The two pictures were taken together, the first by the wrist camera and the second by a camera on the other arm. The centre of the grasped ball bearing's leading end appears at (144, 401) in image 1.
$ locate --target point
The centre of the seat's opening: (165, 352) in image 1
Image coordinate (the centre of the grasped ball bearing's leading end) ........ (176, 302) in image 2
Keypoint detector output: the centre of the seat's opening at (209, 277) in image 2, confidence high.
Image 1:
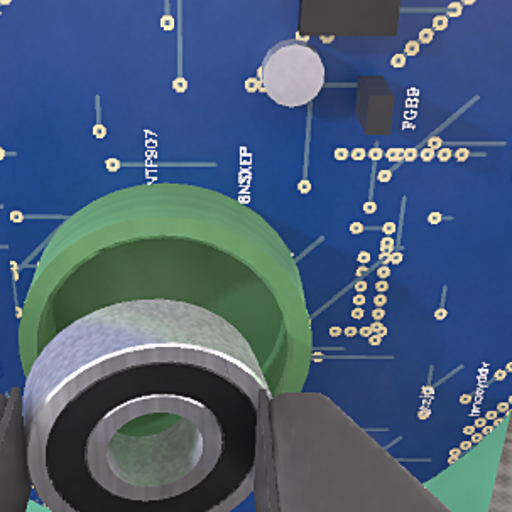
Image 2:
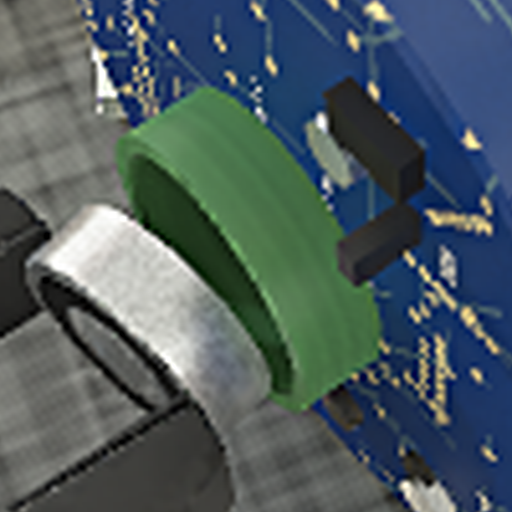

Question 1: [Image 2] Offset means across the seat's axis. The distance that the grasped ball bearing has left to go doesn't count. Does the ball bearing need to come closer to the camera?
Yes.
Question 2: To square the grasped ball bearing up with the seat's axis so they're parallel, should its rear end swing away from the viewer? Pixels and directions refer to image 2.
Yes
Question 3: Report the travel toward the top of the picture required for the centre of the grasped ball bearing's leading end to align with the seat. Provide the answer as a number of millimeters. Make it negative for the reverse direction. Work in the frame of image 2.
0
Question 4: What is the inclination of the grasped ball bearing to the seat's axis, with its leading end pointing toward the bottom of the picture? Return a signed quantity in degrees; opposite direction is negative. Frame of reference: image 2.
-11
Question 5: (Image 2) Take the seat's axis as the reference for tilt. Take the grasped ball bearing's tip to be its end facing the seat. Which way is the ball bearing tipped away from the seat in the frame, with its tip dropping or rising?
rising
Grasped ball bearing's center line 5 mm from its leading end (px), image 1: (149, 426)
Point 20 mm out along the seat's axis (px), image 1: (158, 452)
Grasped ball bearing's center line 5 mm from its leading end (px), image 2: (146, 332)
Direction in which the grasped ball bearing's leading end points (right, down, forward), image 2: [0.65, -0.71, 0.28]
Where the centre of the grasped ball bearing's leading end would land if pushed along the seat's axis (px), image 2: (201, 286)
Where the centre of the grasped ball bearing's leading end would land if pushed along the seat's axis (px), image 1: (145, 385)
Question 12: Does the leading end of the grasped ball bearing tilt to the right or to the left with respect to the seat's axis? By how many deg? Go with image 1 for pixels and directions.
Left, 11°
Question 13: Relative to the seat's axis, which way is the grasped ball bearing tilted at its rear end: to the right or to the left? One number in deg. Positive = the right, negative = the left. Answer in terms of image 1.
+11
